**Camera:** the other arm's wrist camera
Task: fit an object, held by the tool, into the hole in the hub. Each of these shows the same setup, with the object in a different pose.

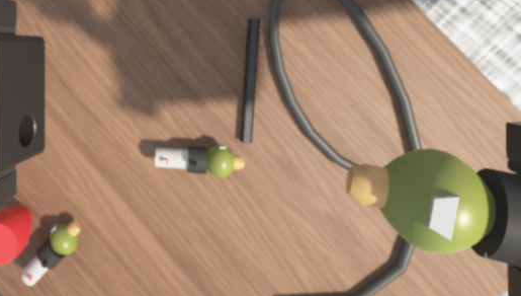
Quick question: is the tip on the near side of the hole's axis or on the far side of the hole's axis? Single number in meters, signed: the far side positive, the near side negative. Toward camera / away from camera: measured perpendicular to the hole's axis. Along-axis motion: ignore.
-0.0001
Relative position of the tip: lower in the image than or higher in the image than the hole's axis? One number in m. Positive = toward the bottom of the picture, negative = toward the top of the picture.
+0.0041
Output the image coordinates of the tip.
(349, 180)
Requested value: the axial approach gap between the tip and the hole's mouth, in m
0.0693

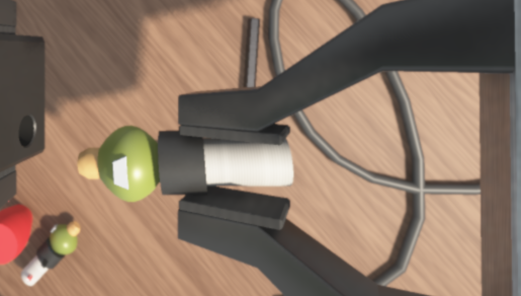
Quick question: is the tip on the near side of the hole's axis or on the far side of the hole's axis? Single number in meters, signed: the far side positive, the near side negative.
+0.0037
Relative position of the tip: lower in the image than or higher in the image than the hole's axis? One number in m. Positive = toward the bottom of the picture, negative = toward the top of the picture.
+0.0065
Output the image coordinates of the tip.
(80, 163)
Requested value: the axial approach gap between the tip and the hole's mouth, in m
0.0135

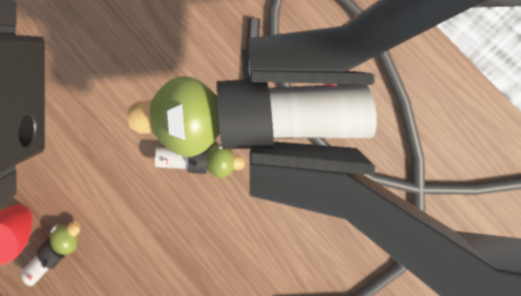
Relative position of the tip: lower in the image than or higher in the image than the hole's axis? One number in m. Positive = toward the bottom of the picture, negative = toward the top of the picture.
-0.0049
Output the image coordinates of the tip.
(130, 117)
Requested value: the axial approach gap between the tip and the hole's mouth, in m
0.0267

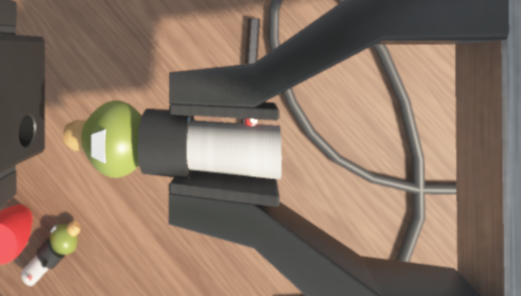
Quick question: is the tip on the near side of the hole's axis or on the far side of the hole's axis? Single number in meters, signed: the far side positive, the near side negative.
0.0000
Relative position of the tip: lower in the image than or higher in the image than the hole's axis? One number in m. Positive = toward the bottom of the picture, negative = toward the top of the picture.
0.0000
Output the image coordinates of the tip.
(67, 134)
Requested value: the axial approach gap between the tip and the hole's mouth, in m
0.0111
